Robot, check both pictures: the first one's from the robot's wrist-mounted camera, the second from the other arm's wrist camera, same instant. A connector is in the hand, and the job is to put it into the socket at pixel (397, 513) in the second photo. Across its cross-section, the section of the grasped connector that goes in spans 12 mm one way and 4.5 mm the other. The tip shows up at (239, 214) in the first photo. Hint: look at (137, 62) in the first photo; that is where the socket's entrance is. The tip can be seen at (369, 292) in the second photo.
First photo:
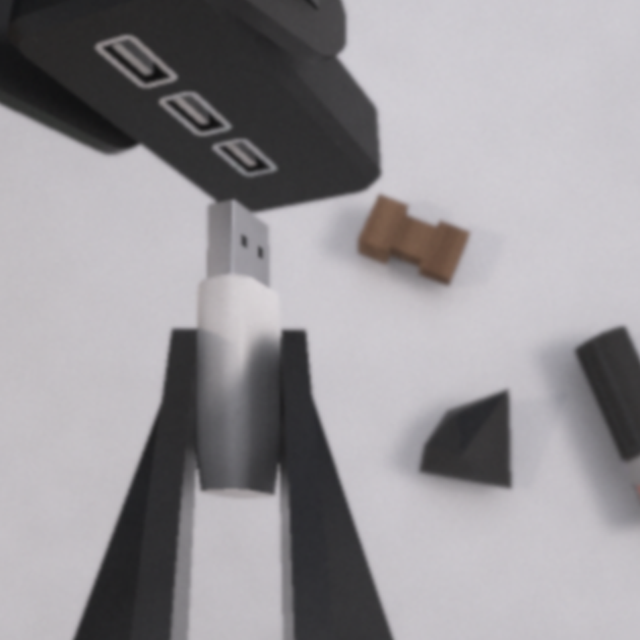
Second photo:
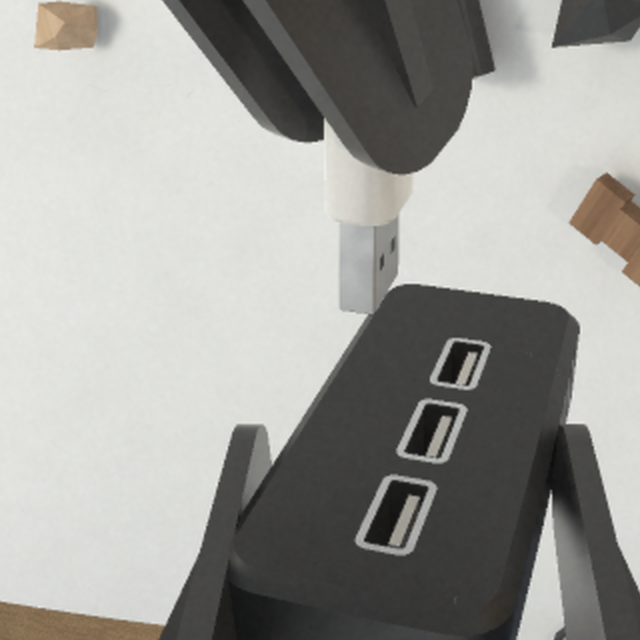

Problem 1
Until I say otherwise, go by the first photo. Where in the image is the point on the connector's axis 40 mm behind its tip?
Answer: (238, 476)
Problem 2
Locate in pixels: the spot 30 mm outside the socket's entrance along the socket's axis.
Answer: (125, 246)
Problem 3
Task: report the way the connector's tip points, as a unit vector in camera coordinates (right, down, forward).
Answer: [-0.01, -0.90, 0.43]
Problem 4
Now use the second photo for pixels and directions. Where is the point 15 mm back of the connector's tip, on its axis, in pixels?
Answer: (370, 181)
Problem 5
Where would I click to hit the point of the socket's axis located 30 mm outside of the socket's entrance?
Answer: (401, 292)
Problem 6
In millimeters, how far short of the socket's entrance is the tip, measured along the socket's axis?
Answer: 20 mm
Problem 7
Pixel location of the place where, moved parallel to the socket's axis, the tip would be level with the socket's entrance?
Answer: (369, 422)
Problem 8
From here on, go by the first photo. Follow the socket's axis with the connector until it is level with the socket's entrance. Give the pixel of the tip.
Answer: (240, 100)
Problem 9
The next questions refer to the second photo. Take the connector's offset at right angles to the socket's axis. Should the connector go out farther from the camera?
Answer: No
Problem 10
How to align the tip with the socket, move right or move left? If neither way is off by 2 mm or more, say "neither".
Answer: right
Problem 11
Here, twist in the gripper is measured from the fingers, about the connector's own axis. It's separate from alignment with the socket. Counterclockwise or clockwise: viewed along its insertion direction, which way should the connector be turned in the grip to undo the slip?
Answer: It should be turned clockwise in the grip.
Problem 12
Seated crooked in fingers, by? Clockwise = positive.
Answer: -27.6°
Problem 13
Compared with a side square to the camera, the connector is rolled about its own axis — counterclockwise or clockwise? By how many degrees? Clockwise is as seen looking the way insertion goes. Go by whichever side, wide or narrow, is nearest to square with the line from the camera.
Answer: clockwise, 15.9°
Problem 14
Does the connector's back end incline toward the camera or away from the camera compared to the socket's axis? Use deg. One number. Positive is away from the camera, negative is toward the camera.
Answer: 0.0
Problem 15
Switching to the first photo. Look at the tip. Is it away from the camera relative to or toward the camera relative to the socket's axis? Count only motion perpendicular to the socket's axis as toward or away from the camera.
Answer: away
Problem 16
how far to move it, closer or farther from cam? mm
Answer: closer, 11 mm
